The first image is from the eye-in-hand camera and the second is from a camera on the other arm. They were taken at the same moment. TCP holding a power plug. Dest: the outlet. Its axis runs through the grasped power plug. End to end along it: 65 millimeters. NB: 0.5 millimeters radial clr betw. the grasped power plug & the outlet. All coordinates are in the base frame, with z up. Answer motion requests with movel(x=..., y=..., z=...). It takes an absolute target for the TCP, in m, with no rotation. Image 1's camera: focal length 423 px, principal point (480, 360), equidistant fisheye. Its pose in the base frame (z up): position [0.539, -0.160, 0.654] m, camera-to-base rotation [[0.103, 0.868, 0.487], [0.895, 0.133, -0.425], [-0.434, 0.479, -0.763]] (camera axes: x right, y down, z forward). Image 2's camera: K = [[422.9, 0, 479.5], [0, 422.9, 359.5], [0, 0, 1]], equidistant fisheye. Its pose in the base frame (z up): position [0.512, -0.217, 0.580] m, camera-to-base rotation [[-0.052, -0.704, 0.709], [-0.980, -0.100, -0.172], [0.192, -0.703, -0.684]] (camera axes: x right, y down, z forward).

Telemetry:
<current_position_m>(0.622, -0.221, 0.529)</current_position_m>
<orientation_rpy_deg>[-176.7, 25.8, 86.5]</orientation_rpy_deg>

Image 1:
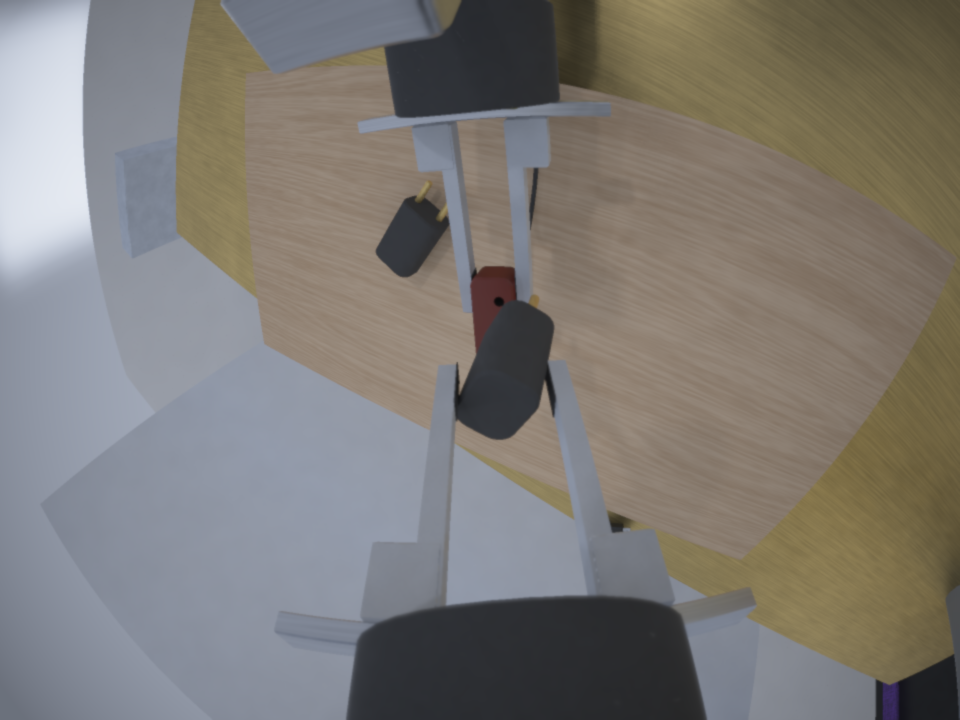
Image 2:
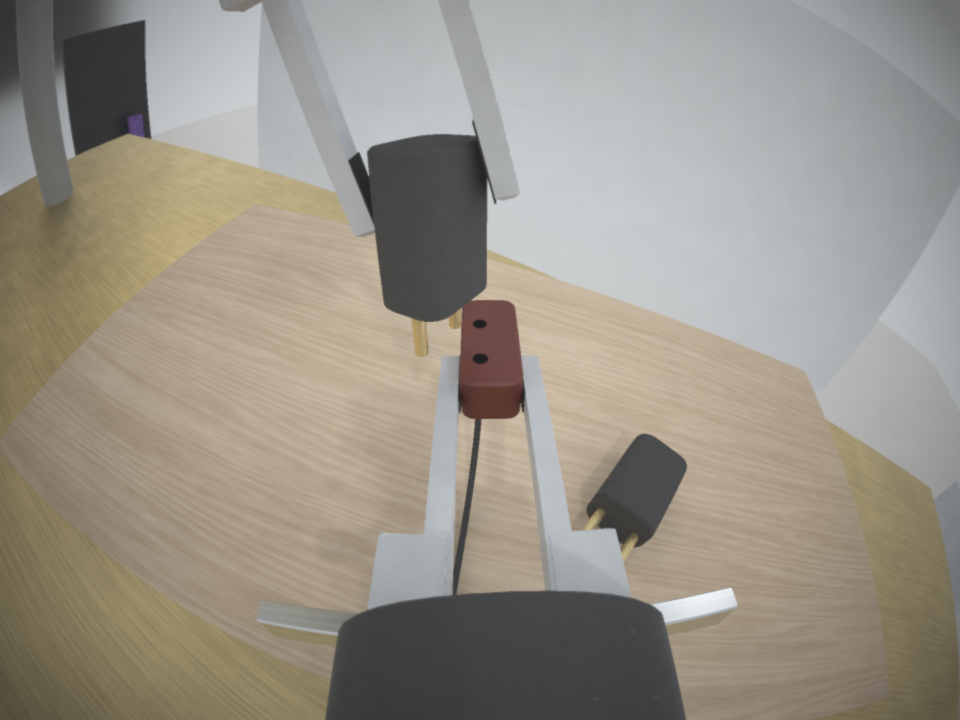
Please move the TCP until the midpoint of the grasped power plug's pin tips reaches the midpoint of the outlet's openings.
movel(x=0.629, y=-0.236, z=0.524)
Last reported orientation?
[-176.7, 25.8, 86.5]
